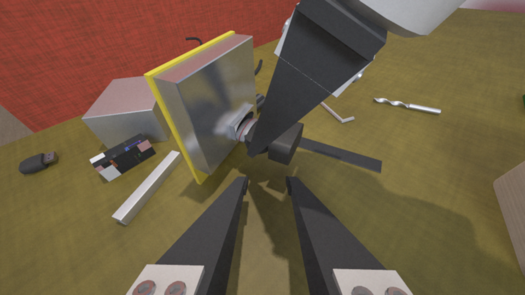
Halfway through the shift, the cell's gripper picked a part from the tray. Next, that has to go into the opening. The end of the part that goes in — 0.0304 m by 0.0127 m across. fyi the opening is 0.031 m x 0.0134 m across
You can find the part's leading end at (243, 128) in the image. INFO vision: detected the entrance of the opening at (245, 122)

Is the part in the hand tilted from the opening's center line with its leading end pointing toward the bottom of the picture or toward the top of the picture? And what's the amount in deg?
0 degrees
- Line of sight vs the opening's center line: 64 degrees
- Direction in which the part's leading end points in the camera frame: [-0.90, -0.30, 0.33]
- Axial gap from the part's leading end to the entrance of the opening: 0.3 mm
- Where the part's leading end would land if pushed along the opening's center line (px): (242, 127)
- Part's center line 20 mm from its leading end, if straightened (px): (263, 134)
